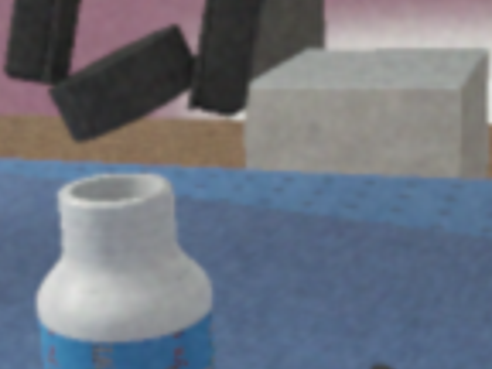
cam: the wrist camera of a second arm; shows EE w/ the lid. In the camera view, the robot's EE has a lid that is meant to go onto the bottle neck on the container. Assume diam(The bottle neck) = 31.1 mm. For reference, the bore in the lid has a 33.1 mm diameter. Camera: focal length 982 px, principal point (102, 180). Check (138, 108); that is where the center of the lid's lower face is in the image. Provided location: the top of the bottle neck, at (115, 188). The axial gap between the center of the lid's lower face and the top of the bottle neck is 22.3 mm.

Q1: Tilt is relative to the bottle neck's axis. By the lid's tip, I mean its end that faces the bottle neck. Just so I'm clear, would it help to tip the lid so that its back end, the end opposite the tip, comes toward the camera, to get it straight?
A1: Yes
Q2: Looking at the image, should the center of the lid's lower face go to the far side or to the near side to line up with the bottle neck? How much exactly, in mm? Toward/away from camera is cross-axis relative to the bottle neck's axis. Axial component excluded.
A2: Hard to tell from this view: somewhere between 6.0 mm to the near side and 9.0 mm to the far side. I'd look again from closer, or from another side.
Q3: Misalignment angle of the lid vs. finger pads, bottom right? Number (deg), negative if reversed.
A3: +34
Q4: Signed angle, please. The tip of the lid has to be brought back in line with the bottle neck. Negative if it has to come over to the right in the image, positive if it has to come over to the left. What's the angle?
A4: 22°
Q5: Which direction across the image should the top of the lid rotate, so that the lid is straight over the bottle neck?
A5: Right
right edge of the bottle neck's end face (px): (170, 183)
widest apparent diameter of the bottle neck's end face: 109 px
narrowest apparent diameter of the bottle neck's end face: 29 px
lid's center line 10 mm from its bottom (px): (121, 74)
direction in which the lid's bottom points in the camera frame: [0.46, 0.87, 0.18]
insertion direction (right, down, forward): [0.08, 0.96, 0.26]
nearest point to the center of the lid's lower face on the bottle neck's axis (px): (109, 107)
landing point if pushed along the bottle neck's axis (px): (144, 190)
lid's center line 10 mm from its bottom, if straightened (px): (135, 70)
